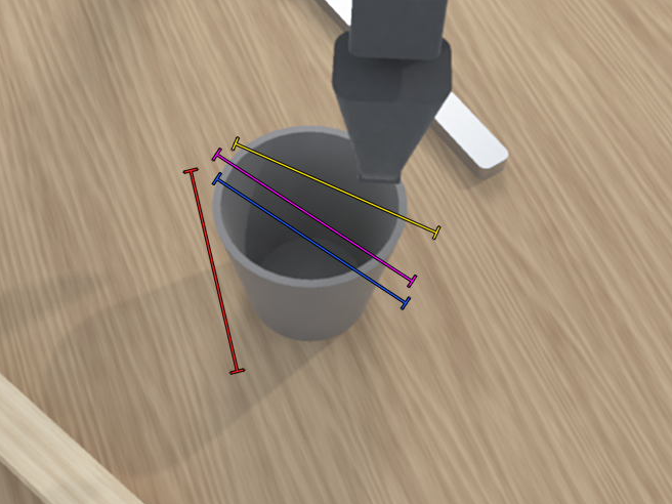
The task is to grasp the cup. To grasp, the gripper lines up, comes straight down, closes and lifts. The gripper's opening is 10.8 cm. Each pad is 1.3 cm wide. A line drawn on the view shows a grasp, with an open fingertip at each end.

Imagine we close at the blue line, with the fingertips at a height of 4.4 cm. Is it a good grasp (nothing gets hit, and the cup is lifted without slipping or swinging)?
Yes.
